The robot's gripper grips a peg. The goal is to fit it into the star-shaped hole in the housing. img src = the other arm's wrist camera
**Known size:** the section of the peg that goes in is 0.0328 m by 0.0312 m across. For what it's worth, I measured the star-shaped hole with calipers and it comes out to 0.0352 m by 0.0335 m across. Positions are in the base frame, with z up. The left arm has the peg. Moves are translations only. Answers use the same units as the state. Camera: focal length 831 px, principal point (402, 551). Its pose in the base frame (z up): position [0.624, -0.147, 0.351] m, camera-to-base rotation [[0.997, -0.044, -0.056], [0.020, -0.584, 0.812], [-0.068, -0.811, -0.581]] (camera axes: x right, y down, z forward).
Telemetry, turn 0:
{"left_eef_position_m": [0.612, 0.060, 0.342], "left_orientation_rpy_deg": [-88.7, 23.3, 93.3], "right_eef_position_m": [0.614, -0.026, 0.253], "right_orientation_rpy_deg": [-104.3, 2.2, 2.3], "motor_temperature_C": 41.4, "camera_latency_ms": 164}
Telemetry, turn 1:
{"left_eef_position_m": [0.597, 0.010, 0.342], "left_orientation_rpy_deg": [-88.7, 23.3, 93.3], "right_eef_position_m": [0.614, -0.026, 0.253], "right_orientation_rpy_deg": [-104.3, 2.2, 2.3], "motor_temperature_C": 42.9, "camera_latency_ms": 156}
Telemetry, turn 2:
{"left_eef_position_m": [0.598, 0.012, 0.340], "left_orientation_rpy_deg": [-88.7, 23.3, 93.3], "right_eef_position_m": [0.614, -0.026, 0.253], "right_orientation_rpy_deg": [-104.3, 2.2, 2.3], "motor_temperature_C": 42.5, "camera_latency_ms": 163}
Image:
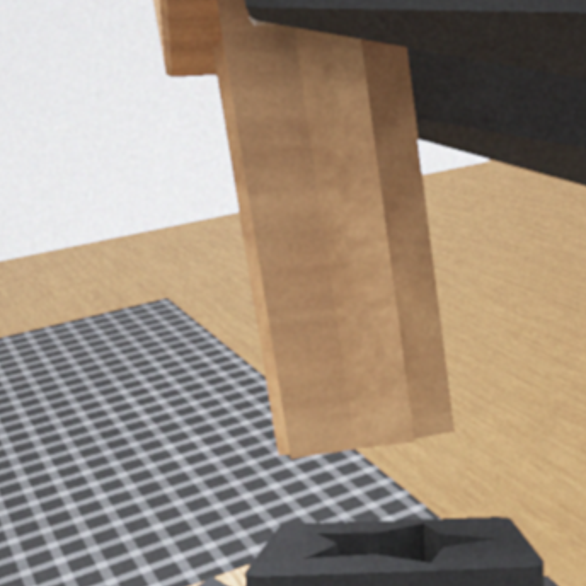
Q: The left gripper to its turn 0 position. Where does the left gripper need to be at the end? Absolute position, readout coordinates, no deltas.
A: [0.612, 0.060, 0.342]
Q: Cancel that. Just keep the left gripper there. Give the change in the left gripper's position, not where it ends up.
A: [0.000, 0.000, 0.000]
